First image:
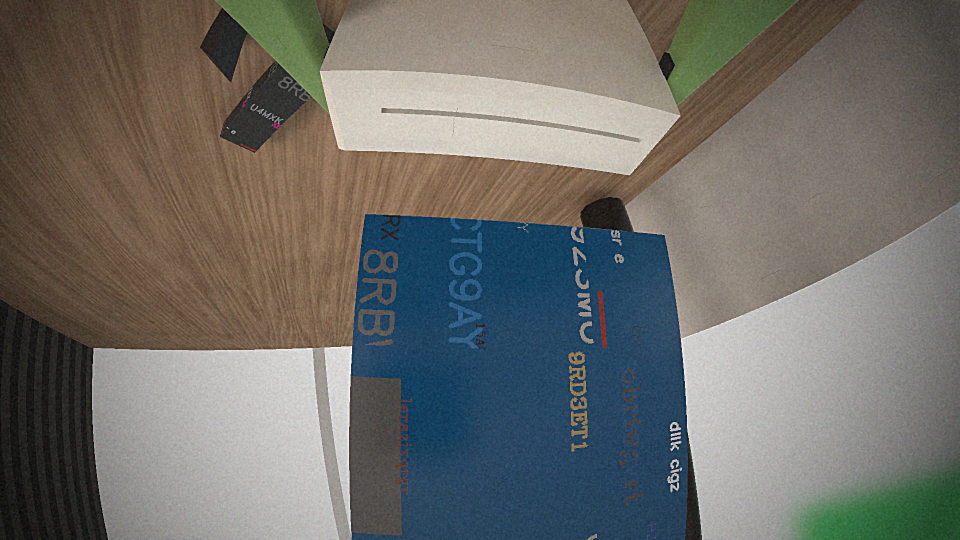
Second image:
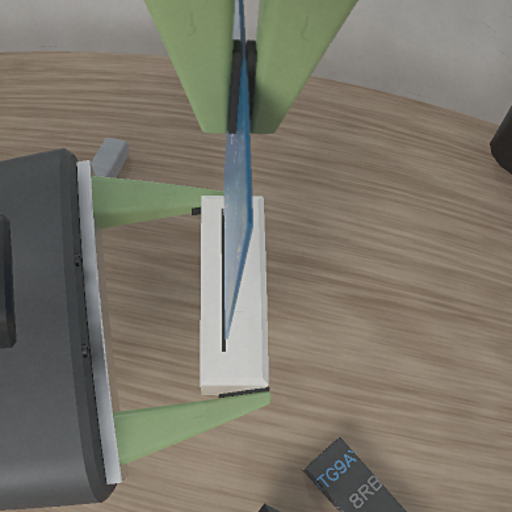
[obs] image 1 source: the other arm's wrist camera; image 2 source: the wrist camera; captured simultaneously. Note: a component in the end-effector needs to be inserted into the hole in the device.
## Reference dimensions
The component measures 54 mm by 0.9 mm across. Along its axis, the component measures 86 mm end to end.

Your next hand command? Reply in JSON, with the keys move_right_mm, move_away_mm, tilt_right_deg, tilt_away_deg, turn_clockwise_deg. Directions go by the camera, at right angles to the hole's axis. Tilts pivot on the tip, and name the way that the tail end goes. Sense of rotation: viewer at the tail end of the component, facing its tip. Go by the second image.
{"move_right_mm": 0.0, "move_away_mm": 0.0, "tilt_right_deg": 0, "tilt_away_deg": 0, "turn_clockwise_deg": 0}

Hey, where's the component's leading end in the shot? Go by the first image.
(529, 223)

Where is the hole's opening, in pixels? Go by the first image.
(521, 121)

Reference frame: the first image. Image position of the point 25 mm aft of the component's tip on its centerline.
(537, 376)

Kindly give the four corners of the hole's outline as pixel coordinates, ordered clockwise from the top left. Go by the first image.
(385, 108), (639, 138), (636, 142), (386, 113)

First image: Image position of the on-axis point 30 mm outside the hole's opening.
(532, 264)

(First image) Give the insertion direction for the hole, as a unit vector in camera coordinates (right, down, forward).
[-0.01, -0.94, 0.33]

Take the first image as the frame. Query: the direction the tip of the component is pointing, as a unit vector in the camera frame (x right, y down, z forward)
[-0.01, -0.94, 0.33]

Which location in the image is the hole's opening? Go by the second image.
(223, 276)

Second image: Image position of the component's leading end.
(225, 255)

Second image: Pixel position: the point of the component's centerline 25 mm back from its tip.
(229, 223)

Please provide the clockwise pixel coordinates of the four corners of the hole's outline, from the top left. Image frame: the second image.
(221, 210), (224, 210), (225, 349), (221, 349)

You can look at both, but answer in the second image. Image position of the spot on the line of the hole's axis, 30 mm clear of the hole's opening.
(226, 246)

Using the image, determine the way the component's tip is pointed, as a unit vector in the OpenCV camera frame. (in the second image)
[-0.01, 0.17, 0.98]

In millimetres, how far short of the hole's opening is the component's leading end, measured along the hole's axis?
23 mm

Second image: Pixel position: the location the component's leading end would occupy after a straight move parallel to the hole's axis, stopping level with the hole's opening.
(223, 276)

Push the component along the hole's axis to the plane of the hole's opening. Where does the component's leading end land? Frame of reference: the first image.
(521, 121)
